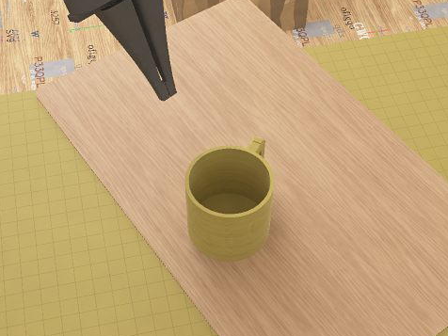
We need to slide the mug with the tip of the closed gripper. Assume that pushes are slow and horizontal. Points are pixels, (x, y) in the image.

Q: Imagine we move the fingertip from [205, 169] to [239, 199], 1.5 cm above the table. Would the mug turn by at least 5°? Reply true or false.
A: true
